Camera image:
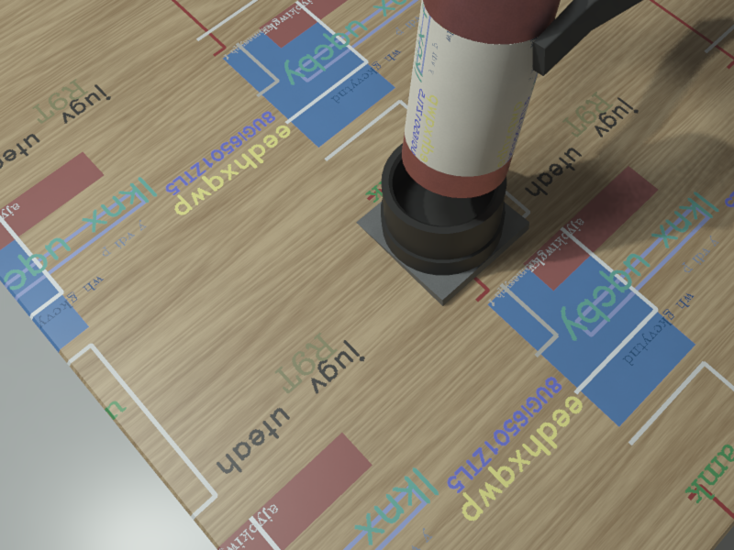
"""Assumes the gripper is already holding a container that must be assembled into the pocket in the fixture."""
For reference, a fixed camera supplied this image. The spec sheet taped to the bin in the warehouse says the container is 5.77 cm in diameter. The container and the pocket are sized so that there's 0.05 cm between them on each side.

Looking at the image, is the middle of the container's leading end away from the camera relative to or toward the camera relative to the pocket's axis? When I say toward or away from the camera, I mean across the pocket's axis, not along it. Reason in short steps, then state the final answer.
Leading end at (454, 159), pocket at (443, 179)
Gap along the axis ≈ 23.7 mm
Pushed straight in, it lands at (453, 184)
Its miss has a component of 4.7 px toward the camera
Scale that way ≈ 1.46 px/mm
Offset = 4.7 / 1.46 = 3.2 mm
Final answer: toward

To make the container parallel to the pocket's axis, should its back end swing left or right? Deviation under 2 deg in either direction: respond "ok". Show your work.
Leading end at (454, 159)
50 mm back along its center line: (470, 86)
If it were straight, that would be at (458, 97)
The difference has a component of 11.8 px right
At about 2.1 px/mm, that's 11.8 / 2.1 = 5.6 mm
Its back end leans asin(5.6 / 50) = 6° that way, so its leading end points left
Final answer: left

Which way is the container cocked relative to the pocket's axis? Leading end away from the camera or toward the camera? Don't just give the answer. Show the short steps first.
If it were straight, the container would be seen about 36° from end-on
It's seen about 45° from end-on
Its back end leans 45 - 36 = 9° away from the camera, so its leading end points toward the camera
Final answer: toward

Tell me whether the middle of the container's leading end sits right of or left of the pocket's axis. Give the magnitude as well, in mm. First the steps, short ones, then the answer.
Leading end at (454, 159), pocket at (443, 179)
Gap along the axis ≈ 23.7 mm
Pushed straight in, it lands at (453, 184)
Its miss has a component of 10.0 px right
Scale that way ≈ 1.77 px/mm
Offset = 10.0 / 1.77 = 5.6 mm
Final answer: right, 5.6 mm

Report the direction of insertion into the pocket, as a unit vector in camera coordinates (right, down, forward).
[0.07, 0.46, 0.88]

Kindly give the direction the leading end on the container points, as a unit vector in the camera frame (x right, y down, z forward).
[-0.06, 0.57, 0.82]

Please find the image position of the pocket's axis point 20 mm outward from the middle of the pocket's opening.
(444, 158)

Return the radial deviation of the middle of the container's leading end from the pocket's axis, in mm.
6.5 mm
